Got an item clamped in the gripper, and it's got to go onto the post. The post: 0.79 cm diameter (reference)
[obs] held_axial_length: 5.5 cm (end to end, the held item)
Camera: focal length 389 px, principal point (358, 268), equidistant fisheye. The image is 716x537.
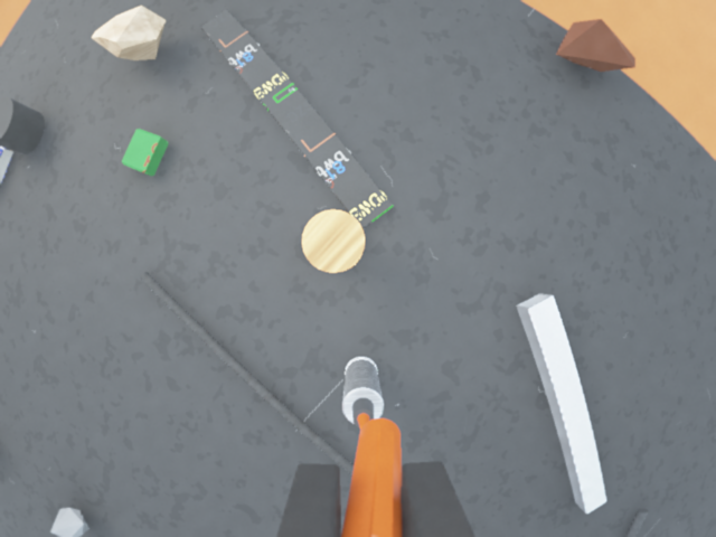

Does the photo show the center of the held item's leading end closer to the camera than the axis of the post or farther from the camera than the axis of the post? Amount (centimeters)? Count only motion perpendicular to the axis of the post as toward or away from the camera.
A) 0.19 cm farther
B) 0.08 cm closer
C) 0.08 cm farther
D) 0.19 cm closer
A
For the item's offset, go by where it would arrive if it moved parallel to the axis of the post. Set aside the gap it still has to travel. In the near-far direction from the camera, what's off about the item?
It's too far from the camera.
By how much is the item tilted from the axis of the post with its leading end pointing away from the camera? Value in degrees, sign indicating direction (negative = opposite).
-4
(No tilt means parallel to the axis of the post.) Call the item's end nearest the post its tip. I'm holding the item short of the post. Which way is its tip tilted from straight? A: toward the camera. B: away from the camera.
A
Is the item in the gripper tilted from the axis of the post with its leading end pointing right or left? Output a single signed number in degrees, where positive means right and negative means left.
6
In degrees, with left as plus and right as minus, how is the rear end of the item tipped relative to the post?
+6°
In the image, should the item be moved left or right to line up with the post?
Left
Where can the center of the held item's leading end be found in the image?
(380, 435)
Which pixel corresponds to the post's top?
(363, 427)
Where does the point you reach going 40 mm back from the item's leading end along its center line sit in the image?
(373, 520)
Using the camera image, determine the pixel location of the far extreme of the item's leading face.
(381, 452)
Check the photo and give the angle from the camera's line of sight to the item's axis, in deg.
29 degrees
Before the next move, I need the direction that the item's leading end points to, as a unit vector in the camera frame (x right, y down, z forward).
[0.09, -0.08, 0.99]
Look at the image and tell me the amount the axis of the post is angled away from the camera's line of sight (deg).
24 degrees
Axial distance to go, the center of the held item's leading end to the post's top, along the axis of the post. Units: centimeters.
0.33 cm
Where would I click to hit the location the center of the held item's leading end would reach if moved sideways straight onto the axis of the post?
(364, 431)
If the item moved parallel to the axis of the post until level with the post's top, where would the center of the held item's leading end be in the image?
(379, 431)
